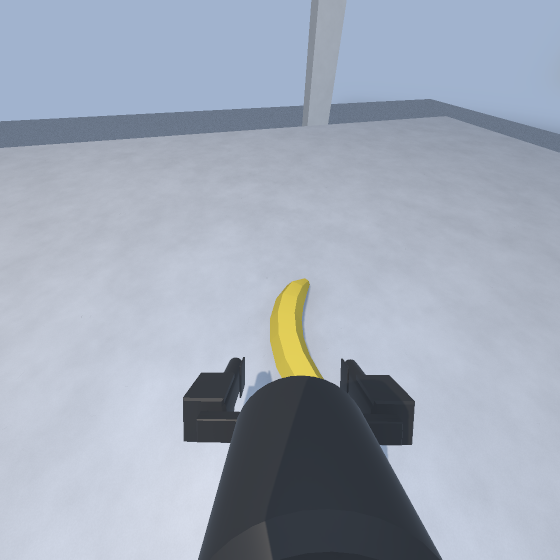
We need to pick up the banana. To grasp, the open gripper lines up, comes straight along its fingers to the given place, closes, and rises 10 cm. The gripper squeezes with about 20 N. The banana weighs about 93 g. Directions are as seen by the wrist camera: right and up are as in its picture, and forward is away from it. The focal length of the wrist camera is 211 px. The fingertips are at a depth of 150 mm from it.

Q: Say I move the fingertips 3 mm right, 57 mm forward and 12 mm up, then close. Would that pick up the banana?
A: Yes.
